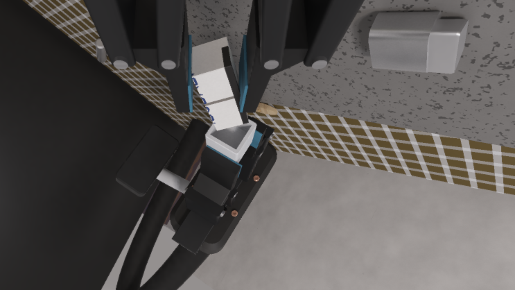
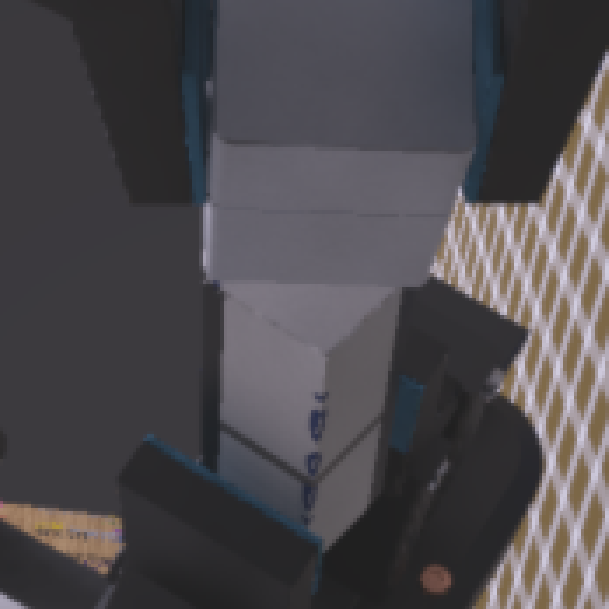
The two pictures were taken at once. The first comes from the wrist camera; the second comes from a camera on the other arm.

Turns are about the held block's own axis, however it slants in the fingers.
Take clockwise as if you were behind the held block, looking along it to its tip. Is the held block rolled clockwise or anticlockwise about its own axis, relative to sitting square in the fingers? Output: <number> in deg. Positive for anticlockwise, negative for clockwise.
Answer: 5
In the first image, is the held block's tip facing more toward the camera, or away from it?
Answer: Away
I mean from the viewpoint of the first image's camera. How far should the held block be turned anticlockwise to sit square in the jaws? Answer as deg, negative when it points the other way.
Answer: -5
